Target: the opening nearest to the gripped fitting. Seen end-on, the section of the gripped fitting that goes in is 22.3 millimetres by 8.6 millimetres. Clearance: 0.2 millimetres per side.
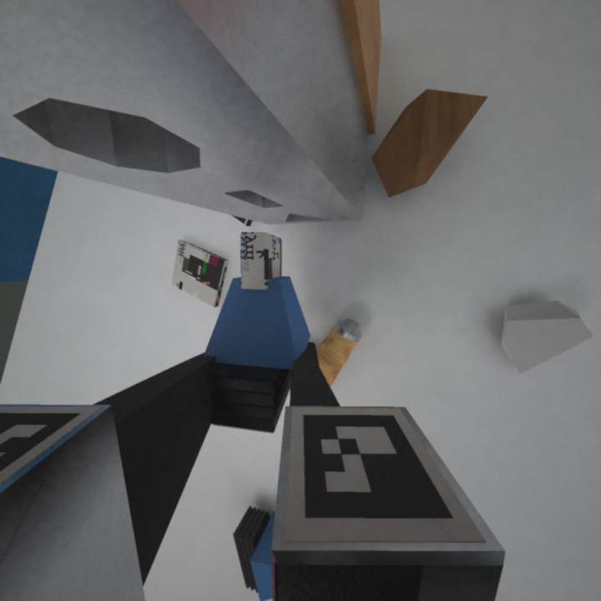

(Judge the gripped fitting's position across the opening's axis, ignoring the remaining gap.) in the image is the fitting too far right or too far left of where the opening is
too far right

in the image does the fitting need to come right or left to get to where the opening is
left

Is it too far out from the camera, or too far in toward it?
Too far out from the camera, 3.0 mm.

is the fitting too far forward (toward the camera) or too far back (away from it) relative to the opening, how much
too far back, 3.0 mm
